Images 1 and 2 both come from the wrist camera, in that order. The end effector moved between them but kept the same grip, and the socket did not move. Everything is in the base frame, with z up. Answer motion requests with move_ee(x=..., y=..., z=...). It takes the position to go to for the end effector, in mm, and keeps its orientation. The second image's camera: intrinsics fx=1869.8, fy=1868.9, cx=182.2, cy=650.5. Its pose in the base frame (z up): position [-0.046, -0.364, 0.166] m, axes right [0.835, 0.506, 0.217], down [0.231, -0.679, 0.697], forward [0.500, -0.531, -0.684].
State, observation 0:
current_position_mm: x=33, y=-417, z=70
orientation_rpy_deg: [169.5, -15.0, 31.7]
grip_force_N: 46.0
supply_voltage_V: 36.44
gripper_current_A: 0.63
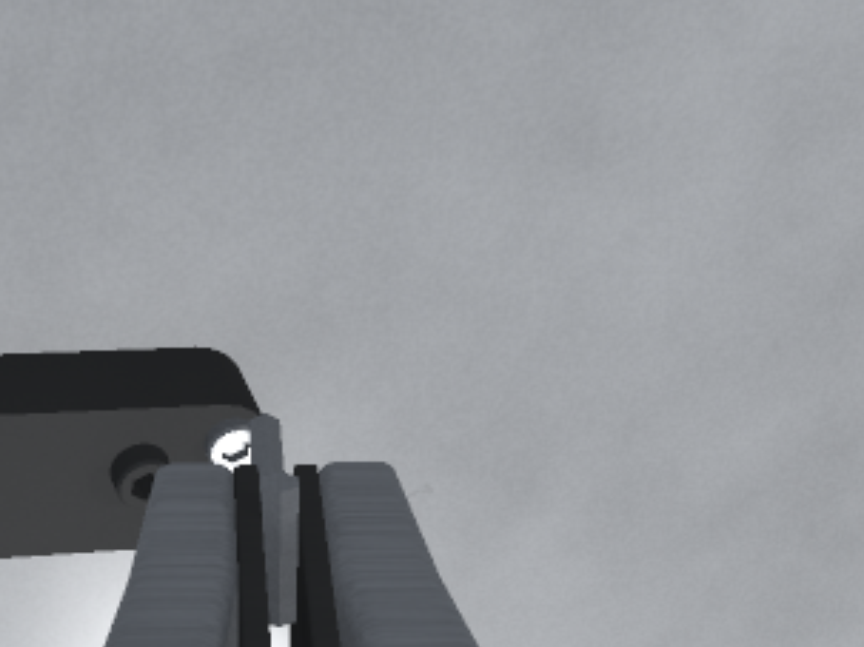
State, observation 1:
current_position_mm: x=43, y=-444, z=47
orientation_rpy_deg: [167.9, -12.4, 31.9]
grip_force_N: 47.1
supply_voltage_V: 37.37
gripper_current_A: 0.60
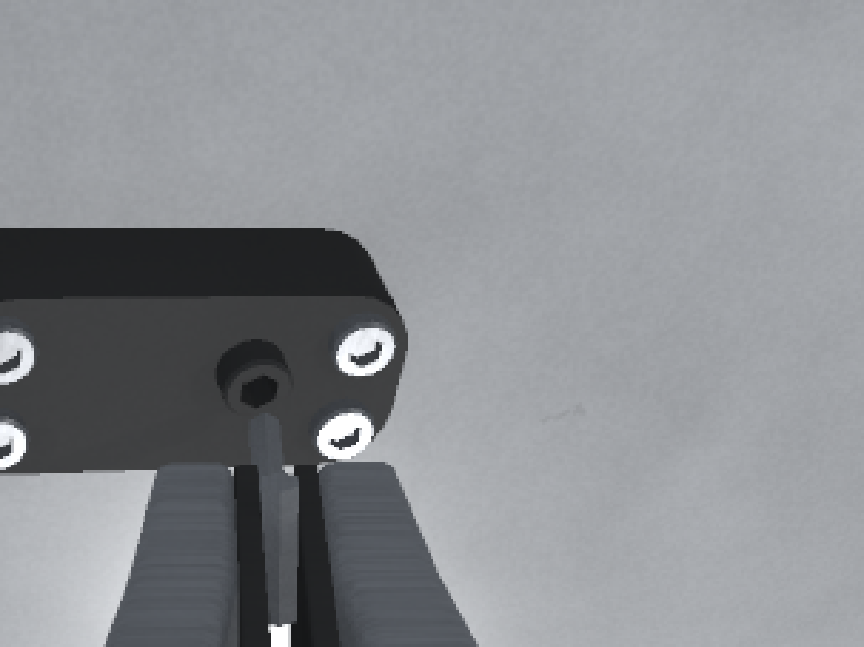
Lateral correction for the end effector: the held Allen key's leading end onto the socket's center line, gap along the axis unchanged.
move_ee(x=41, y=-442, z=47)
